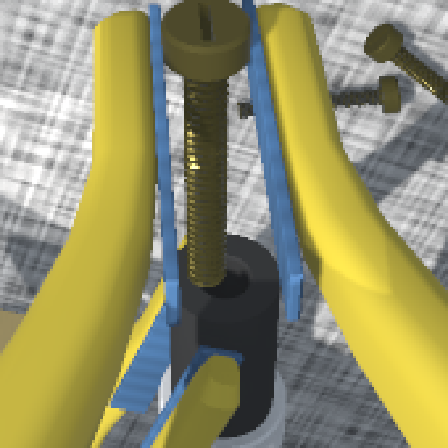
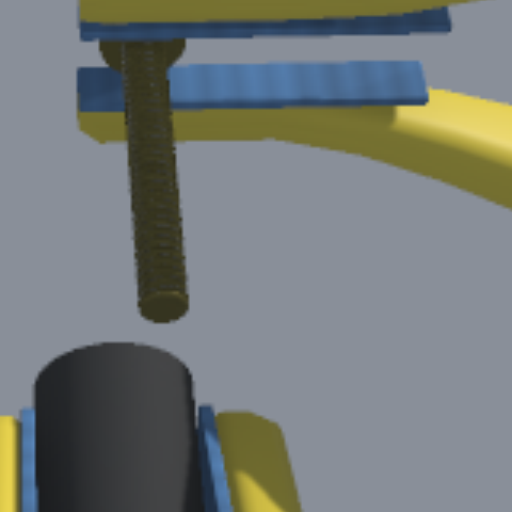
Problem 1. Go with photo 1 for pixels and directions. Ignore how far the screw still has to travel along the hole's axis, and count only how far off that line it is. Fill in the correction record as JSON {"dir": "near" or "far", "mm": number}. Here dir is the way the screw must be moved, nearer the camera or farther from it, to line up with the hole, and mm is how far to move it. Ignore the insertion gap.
{"dir": "far", "mm": 4.2}
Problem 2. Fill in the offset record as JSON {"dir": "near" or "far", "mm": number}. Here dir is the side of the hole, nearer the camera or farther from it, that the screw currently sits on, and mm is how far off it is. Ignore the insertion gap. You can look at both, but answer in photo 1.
{"dir": "near", "mm": 4.2}
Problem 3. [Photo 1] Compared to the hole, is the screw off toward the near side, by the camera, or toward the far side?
Toward the near side, 4.2 mm.
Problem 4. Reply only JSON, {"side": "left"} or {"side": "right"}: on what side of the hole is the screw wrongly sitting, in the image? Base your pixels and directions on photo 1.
{"side": "left"}
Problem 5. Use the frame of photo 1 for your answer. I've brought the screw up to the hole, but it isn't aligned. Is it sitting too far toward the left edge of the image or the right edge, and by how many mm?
The left edge, 1.9 mm
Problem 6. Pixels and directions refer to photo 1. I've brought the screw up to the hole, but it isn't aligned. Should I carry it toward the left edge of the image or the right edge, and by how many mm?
The right edge, 1.9 mm
